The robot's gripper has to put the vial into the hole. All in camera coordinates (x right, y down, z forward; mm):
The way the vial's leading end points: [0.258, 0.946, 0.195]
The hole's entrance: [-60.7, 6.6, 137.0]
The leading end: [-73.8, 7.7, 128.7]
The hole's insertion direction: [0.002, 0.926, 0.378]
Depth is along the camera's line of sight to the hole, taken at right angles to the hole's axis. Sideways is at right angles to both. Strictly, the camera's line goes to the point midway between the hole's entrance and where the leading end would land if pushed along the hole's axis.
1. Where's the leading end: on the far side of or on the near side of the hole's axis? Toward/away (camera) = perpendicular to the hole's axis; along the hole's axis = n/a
near side
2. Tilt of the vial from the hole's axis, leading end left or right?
right
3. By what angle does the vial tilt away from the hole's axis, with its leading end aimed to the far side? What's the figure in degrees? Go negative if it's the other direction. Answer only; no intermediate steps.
-16.4
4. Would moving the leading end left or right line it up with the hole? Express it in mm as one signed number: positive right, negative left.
+15.3
